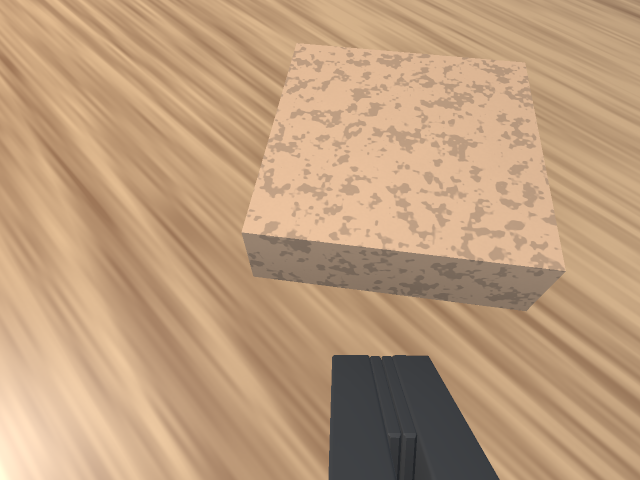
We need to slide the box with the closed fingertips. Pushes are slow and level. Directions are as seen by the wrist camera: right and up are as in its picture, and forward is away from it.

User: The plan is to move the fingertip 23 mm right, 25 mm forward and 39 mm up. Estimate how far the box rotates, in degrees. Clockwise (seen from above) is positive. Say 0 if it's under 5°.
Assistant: -13

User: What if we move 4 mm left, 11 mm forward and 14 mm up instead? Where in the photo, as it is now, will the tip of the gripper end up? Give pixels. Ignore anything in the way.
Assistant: (356, 331)

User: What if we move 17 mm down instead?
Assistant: (379, 474)
